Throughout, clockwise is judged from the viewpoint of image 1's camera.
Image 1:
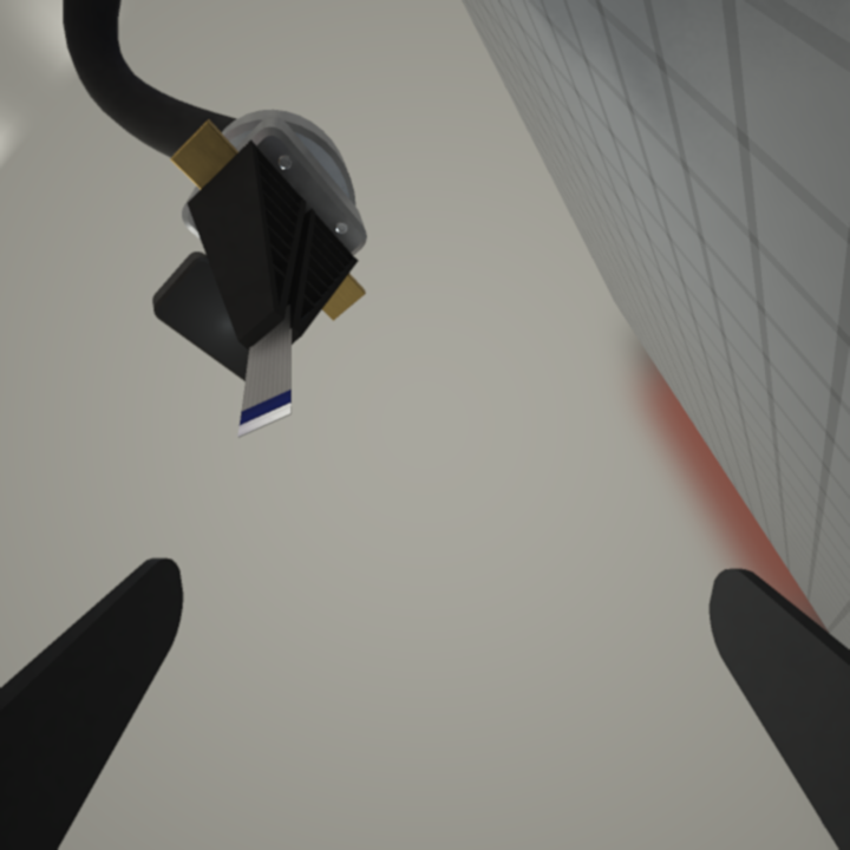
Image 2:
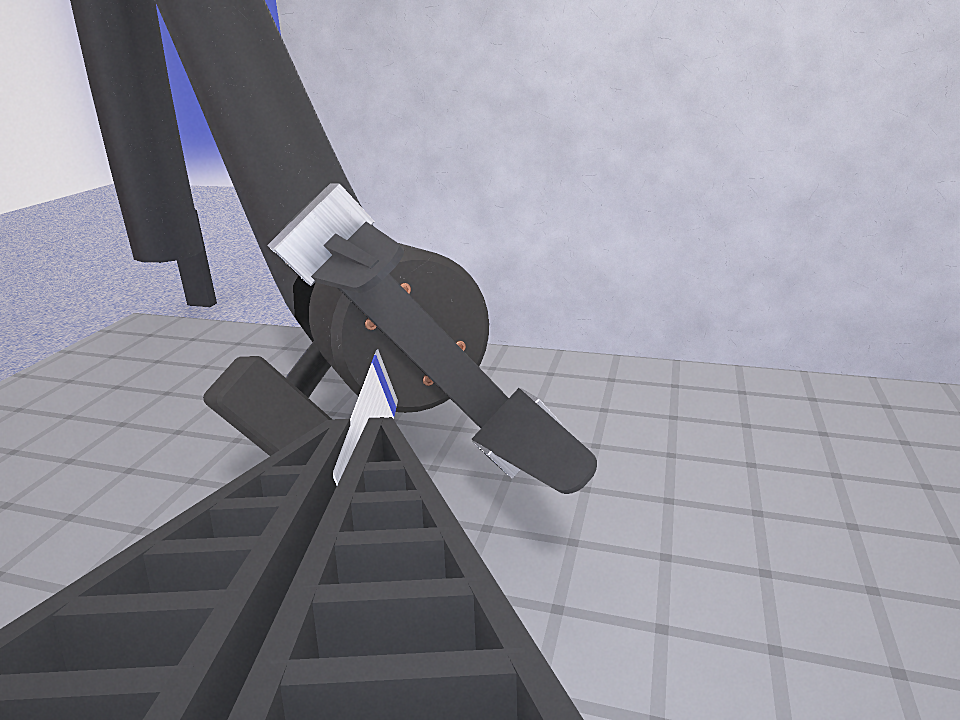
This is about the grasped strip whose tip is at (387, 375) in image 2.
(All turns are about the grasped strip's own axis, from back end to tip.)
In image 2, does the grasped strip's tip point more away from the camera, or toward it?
Away
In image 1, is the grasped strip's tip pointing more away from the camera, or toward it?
Toward
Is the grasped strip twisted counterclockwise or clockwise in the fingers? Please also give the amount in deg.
16 deg clockwise
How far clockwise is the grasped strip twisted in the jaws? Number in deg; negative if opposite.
16
